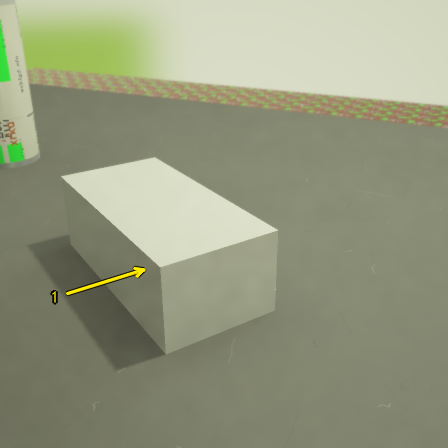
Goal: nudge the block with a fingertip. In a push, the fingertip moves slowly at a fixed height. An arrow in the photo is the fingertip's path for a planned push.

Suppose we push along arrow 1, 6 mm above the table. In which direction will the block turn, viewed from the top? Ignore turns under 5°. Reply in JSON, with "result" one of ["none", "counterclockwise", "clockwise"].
{"result": "none"}
